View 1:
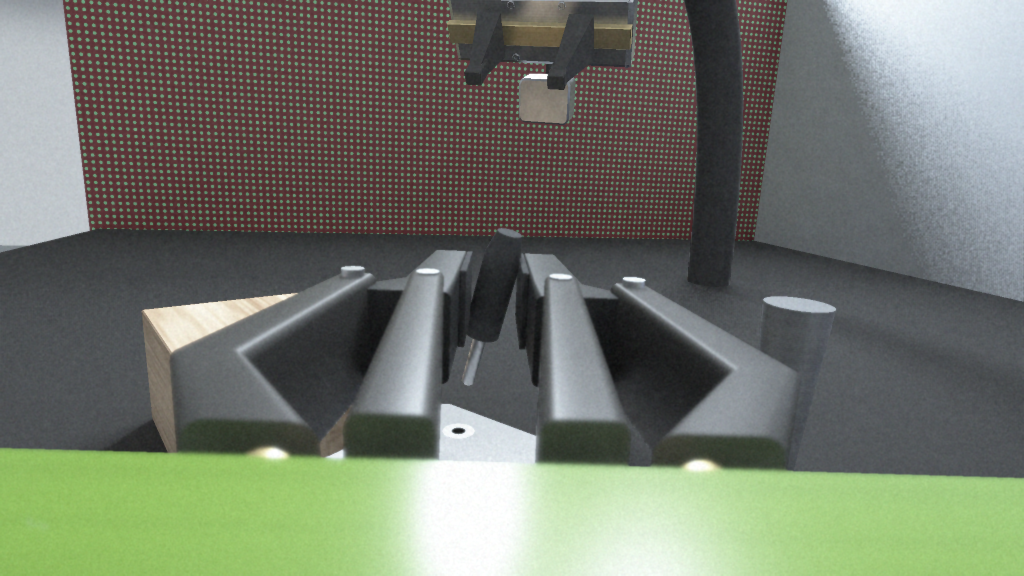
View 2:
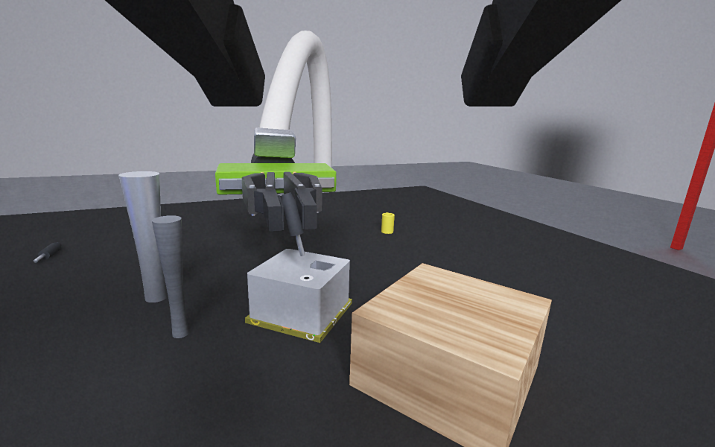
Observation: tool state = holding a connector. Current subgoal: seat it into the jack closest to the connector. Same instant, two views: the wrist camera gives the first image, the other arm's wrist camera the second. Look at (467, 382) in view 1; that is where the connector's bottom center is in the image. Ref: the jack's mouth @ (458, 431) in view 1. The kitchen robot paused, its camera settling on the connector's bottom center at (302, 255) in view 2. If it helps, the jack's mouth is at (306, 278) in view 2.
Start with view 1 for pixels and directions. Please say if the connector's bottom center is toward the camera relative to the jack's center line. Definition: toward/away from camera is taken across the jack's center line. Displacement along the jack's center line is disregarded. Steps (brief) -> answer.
View 1: bottom at (467, 382), jack at (458, 431)
View 2: bottom at (302, 255), jack at (306, 278)
Let g be the gap along the axis, d the offset away from view 1's camera, and s the offset to the right in view 1
s ≈ 2.4 mm
In view 1 it looks 14.7 mm out along the axis: 0.89 g + 0.45 d = 14.7
In view 2 it looks 17.8 mm out along the axis: 0.9 g - 0.43 d - 0.09 s = 17.8
Solving: g = 18.3 mm, d = -3.6 mm
Answer: yes

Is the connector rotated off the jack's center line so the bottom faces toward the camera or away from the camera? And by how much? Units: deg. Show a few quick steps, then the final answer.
If it were straight, the connector would be seen about 68° from end-on
It's seen about 59° from end-on
Its back end leans 68 - 59 = 9° toward the camera, so its bottom points away from the camera
Answer: away, 9°

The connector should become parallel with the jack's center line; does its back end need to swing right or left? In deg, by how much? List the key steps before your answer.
Bottom at (467, 382)
50 mm back along its center line: (509, 235)
If it were straight, that would be at (472, 223)
The difference has a component of 36.2 px right
At about 3.46 px/mm, that's 36.2 / 3.46 = 10.5 mm
Its back end leans asin(10.5 / 50) = 12° that way, so its bottom points left
Answer: left, 12°

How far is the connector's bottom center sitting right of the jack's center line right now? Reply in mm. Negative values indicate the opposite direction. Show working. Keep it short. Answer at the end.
Bottom at (467, 382), jack at (458, 431)
Gap along the axis ≈ 18.3 mm
Pushed straight in, it lands at (465, 436)
Its miss has a component of 7.3 px right
Scale that way ≈ 3.09 px/mm
Offset = 7.3 / 3.09 = 2.4 mm
Answer: 2.4
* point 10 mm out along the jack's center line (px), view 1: (459, 402)
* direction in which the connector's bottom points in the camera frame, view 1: [-0.26, 0.90, 0.36]
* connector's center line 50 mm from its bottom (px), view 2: (286, 194)
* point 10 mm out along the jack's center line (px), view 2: (306, 266)
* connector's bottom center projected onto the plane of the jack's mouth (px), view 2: (302, 276)

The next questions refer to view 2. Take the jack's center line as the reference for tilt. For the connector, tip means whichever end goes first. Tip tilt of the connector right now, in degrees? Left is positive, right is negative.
-14°

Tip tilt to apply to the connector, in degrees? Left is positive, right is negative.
+14°

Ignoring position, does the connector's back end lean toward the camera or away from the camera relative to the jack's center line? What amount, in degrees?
away, 7°

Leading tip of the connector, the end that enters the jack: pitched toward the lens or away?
Toward the lens
